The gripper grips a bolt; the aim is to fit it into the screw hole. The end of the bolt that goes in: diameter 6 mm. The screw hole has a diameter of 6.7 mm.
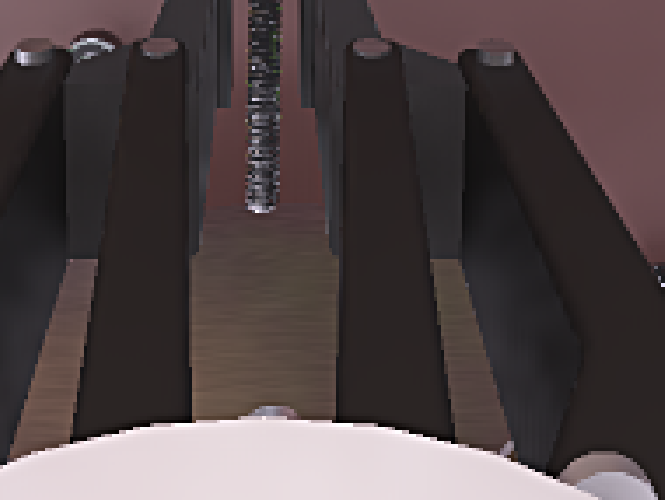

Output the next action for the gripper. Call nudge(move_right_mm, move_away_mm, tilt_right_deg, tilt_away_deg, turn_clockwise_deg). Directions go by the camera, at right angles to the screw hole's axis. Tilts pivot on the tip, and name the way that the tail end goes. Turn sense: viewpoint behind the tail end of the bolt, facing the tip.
nudge(0.4, -14.6, -3, -4, 0)
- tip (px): x=261, y=205
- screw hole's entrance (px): x=273, y=426
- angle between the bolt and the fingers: 99°
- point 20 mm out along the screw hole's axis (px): x=268, y=301
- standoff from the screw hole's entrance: 28.0 mm
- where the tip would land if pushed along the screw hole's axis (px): x=268, y=365
